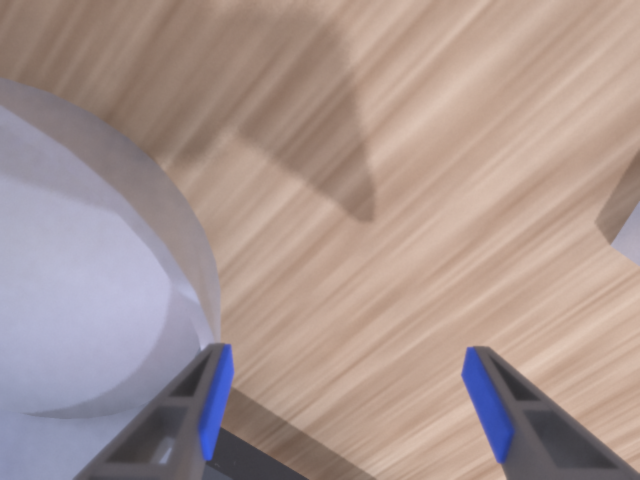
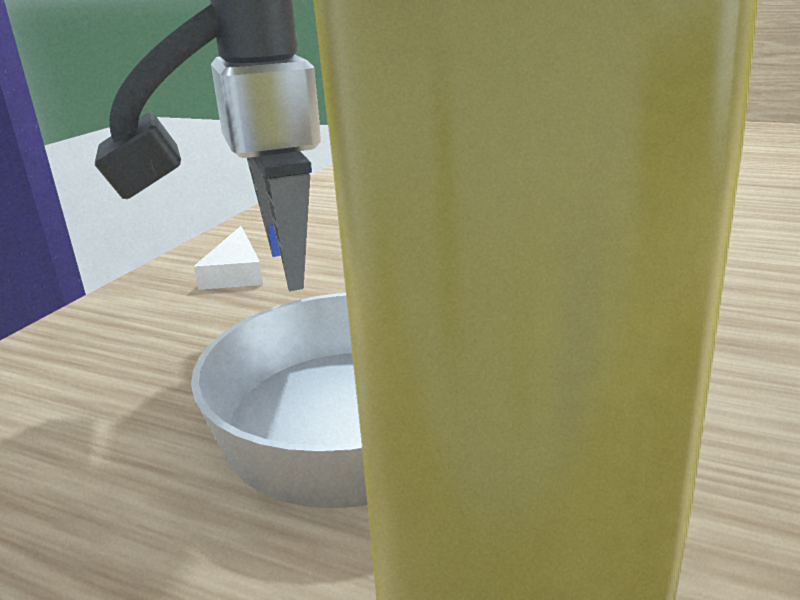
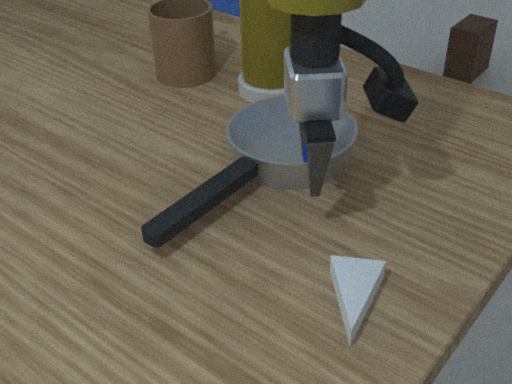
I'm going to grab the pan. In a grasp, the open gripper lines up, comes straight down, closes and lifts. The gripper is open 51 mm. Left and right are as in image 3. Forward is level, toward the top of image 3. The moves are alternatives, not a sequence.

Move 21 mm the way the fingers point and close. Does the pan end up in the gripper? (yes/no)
no

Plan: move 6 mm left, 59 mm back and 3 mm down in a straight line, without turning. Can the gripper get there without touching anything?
Yes.
